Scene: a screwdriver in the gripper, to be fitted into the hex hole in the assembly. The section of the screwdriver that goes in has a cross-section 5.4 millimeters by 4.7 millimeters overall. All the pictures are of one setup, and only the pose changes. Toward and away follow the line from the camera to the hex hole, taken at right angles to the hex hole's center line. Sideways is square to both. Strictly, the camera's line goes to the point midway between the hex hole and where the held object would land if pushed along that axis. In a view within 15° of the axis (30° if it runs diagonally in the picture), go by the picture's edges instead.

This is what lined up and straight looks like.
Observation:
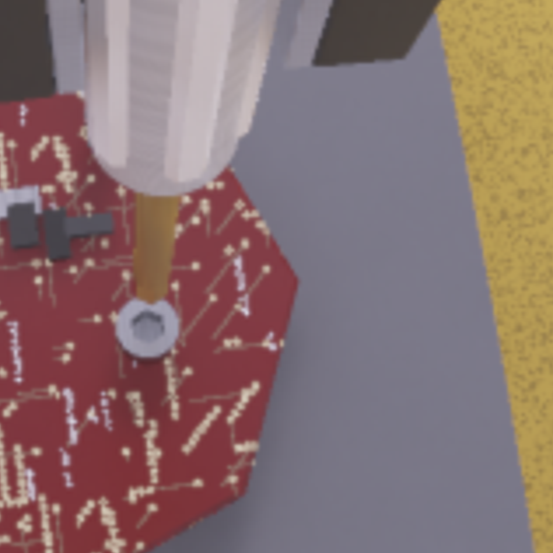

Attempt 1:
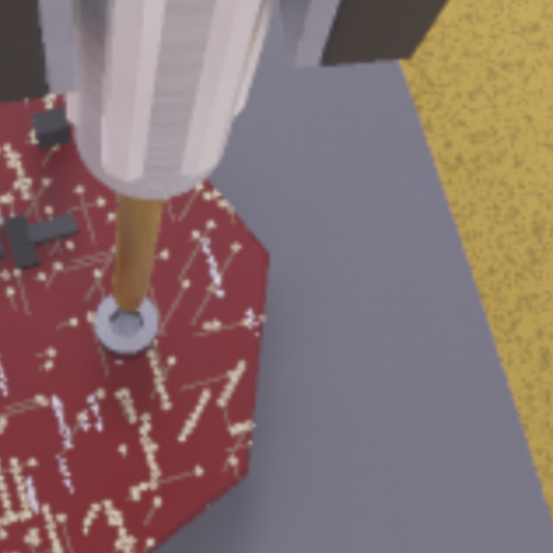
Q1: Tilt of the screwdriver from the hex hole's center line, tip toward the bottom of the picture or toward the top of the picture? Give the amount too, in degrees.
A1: down, 1°
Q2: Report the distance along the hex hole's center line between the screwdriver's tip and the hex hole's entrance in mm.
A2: Hard to tell when looking along the axis: about 7 to 33 mm. A look from the side would help.

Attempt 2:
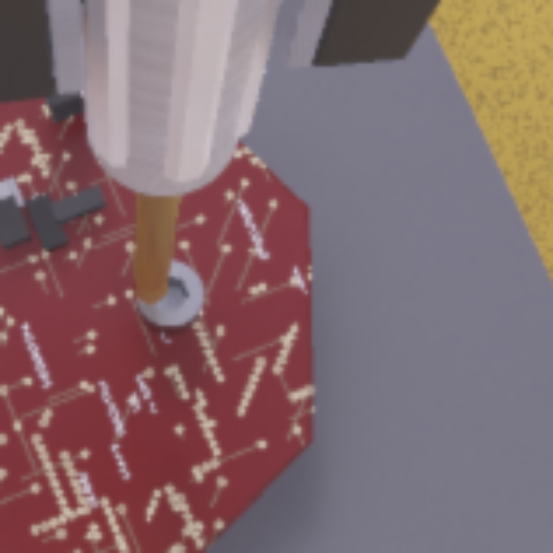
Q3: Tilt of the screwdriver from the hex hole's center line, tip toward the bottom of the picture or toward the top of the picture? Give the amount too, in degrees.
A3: 0°
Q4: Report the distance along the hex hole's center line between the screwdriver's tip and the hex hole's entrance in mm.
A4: Hard to tell when looking along the axis: about 0 to 16 mm. A look from the side would help.

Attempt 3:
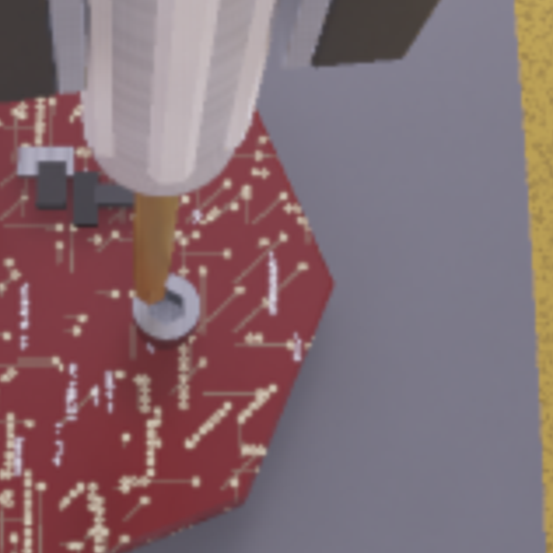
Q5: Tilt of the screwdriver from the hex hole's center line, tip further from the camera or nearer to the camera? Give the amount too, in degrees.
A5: further, 2°
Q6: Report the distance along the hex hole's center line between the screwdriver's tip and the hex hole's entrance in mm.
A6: 10 mm

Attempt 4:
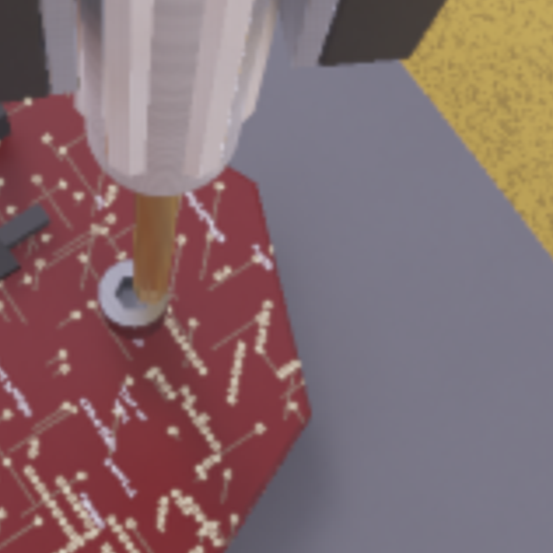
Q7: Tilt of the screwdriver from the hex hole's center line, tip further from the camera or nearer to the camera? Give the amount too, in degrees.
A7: further, 4°
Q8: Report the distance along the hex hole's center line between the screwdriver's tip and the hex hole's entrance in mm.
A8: 0 mm

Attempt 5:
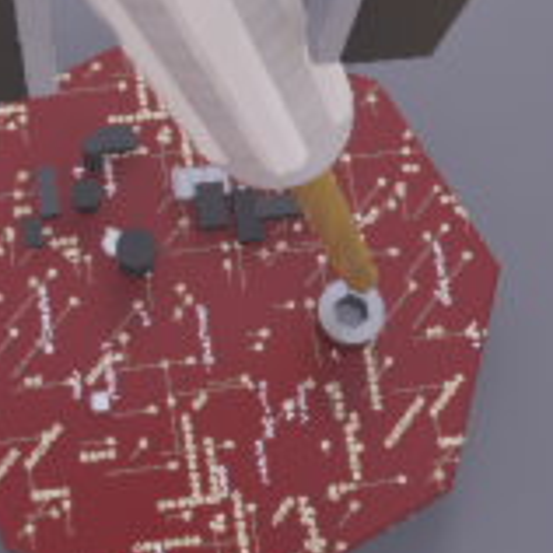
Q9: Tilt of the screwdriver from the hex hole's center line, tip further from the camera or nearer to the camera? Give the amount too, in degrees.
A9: further, 10°
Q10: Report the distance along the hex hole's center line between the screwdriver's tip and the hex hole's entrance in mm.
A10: 13 mm

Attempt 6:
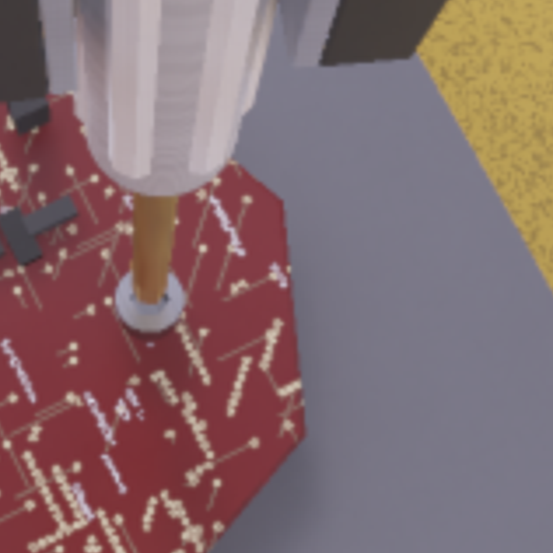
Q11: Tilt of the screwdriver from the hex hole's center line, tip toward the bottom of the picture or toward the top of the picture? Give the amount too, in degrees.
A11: 0°
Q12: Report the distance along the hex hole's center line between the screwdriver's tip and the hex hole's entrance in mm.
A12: Hard to tell when looking along the axis: about 0 to 14 mm. A look from the side would help.

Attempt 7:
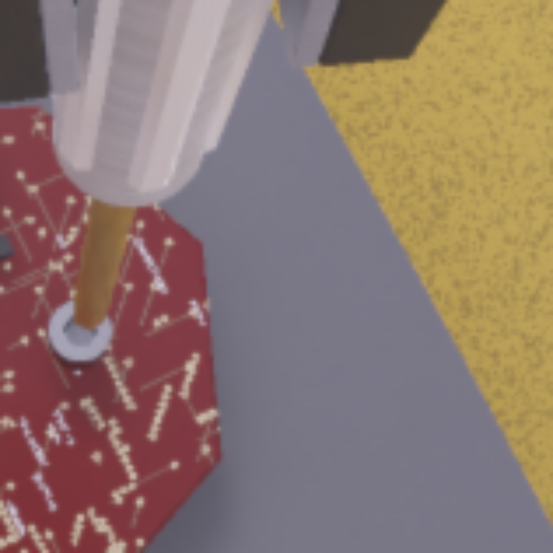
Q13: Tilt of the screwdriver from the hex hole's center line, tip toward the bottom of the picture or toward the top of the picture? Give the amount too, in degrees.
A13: 0°
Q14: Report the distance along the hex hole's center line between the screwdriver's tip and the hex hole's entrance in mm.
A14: Hard to tell when looking along the axis: about 10 to 35 mm. A look from the side would help.
